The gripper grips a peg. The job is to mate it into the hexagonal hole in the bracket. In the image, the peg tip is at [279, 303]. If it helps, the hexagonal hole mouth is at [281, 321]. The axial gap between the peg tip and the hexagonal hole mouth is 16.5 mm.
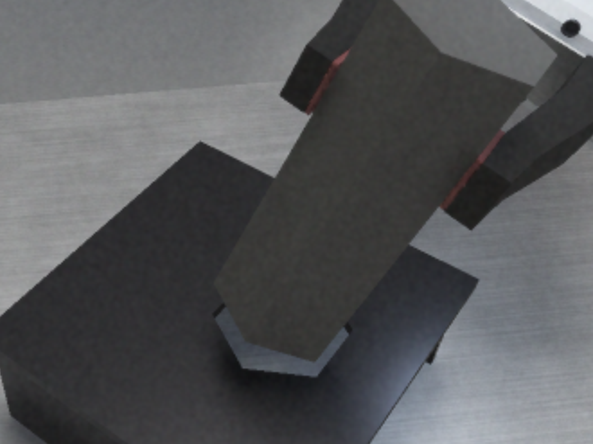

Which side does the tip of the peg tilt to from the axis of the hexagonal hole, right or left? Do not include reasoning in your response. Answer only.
Left
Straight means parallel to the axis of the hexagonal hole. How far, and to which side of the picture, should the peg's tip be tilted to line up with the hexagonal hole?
18.3° to the right
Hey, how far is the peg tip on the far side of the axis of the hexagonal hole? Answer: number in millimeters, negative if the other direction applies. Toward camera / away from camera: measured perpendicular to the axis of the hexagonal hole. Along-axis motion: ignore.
-6.3
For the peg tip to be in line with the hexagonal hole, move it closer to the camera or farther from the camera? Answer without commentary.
Farther
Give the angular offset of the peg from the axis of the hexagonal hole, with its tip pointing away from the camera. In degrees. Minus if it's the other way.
-5.4
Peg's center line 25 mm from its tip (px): [318, 247]
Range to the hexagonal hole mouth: 26.8 cm
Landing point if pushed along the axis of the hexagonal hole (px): [274, 337]
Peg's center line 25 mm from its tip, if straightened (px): [288, 245]
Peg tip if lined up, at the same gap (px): [287, 287]
